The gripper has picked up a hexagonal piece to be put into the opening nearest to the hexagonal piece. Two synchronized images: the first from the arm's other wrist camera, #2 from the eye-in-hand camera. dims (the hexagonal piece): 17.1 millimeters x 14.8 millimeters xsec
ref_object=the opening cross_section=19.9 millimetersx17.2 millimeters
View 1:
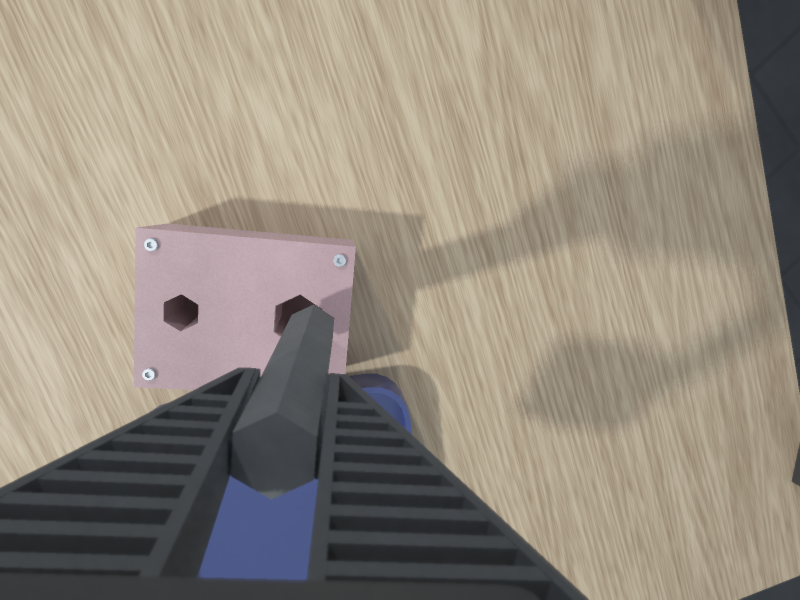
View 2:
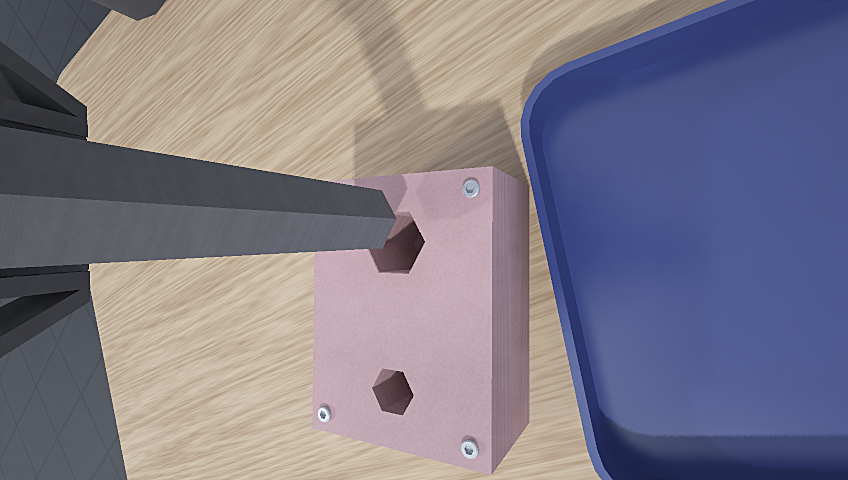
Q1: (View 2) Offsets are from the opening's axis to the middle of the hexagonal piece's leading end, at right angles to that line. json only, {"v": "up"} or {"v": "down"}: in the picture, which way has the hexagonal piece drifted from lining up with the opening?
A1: {"v": "up"}
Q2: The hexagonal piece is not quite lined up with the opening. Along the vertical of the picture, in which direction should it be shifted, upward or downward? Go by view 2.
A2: Downward
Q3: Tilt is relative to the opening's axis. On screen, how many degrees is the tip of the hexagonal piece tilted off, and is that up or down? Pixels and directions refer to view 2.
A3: 2°, up
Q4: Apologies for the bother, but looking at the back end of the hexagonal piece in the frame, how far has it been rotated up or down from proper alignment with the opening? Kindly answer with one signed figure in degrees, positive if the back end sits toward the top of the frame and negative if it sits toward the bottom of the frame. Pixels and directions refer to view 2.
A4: -2°
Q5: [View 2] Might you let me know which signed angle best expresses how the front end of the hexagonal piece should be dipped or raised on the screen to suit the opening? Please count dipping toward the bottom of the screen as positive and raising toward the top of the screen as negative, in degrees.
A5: +2°
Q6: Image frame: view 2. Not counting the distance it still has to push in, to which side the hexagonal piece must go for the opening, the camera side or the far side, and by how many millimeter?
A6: To the camera side, 1 mm.
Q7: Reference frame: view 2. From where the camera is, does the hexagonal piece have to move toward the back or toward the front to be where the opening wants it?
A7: front
